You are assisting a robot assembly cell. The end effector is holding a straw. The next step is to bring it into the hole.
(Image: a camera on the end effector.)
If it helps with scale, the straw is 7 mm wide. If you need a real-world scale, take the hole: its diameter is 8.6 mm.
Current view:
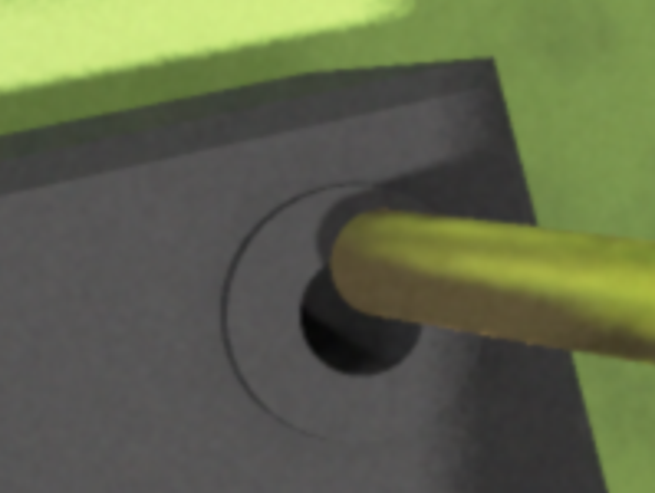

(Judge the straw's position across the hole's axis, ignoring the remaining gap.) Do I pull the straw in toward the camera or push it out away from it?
Push it out away from the camera, 2 mm.
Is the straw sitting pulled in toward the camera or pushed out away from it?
Pulled in toward the camera, 2 mm.
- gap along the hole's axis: 6 mm
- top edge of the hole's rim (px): [371, 252]
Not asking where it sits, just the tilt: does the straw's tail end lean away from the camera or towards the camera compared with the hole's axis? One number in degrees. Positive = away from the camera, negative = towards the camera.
7
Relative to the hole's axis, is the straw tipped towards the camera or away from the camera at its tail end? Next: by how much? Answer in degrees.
away, 7 deg
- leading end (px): [382, 262]
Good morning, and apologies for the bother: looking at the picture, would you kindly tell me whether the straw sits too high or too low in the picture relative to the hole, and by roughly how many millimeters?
Too high, by 4 mm
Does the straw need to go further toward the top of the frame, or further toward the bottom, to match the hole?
Further toward the bottom
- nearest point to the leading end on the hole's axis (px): [402, 320]
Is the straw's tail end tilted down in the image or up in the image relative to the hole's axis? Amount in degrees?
down, 1 deg
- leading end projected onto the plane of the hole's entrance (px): [343, 258]
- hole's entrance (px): [363, 314]
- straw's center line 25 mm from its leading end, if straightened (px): [576, 280]
